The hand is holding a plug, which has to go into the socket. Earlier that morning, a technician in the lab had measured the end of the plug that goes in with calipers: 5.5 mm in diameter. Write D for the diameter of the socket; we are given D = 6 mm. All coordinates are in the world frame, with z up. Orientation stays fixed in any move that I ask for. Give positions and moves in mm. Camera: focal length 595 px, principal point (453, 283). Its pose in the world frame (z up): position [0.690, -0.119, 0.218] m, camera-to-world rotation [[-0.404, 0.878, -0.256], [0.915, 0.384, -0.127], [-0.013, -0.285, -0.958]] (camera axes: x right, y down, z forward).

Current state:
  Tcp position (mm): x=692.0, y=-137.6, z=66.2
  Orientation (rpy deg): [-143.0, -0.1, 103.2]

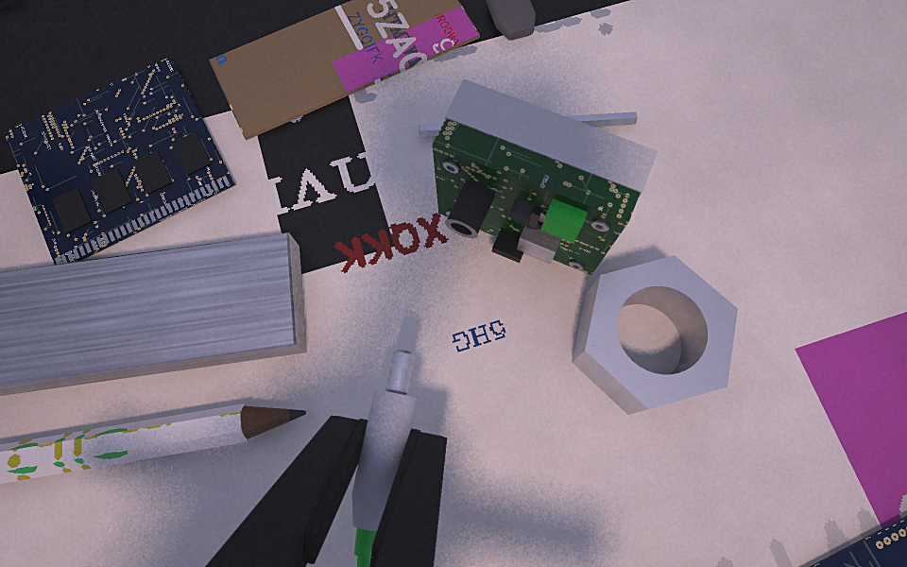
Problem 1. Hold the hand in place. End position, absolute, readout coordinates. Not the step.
x=692.0, y=-137.6, z=66.2
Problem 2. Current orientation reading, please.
[-143.0, -0.1, 103.2]
